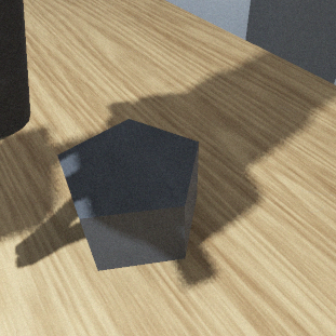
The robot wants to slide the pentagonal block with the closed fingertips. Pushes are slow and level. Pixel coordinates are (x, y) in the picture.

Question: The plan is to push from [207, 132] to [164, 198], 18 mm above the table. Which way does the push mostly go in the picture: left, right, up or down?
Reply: down

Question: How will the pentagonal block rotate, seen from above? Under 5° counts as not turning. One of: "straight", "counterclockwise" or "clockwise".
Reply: clockwise
